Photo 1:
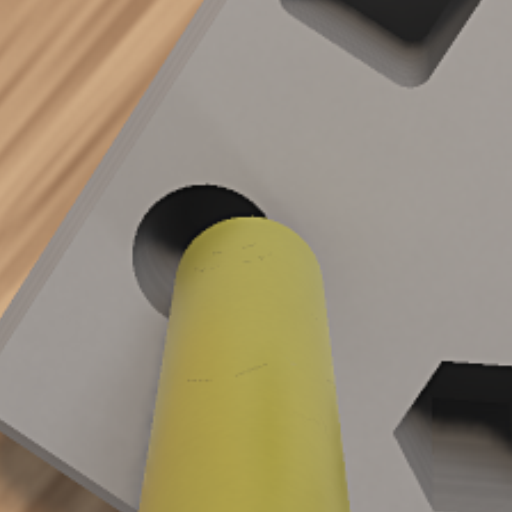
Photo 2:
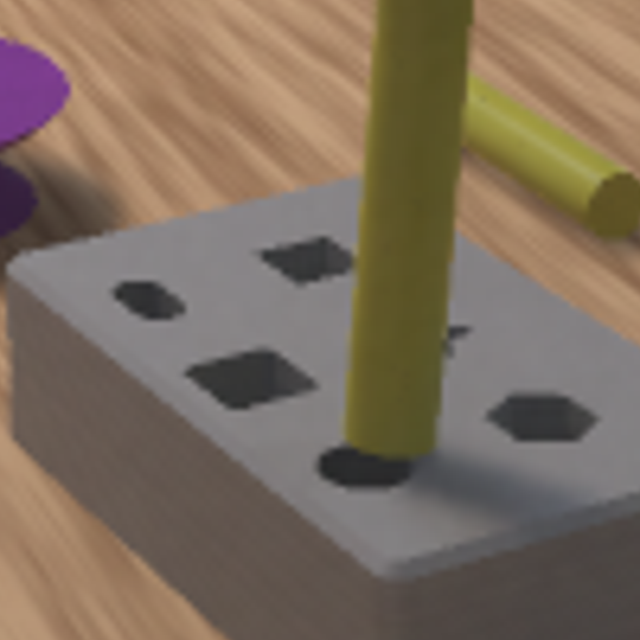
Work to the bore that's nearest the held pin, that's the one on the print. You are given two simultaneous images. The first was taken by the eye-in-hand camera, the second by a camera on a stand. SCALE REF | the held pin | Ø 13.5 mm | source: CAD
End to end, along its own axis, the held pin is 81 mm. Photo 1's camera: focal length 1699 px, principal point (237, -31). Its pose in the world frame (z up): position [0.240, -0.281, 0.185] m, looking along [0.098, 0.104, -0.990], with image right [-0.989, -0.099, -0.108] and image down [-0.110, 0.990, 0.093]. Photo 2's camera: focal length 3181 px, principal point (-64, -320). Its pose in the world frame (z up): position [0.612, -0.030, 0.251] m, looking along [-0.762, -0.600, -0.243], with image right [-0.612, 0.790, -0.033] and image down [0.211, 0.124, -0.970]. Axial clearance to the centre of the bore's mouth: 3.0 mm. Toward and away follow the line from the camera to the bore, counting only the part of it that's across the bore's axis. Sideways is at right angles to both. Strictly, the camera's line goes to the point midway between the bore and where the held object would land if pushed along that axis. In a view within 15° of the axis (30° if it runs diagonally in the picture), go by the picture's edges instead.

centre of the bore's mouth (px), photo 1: (205, 257)
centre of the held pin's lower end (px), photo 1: (249, 288)
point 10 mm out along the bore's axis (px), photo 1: (191, 288)
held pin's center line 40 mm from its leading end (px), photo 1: (245, 476)
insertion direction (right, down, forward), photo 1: [0.11, -0.09, 0.99]
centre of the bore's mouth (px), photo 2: (364, 466)
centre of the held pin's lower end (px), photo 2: (390, 437)
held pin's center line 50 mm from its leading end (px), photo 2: (416, 100)
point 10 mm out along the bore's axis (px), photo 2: (364, 402)
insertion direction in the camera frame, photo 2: [0.03, 0.97, 0.24]
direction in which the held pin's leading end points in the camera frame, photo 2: [-0.05, 0.98, 0.18]
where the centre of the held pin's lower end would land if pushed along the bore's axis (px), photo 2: (390, 457)
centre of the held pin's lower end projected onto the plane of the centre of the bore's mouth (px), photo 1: (252, 279)

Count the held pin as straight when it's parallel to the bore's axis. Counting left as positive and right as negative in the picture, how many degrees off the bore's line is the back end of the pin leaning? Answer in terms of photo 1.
-5.8°

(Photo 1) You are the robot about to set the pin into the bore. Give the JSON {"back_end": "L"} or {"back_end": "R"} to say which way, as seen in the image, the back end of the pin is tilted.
{"back_end": "R"}

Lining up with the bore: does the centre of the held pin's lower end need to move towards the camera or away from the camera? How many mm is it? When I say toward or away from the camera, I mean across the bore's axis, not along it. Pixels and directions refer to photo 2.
towards, 3 mm

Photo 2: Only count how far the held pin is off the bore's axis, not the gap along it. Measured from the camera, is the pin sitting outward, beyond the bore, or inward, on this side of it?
Outward
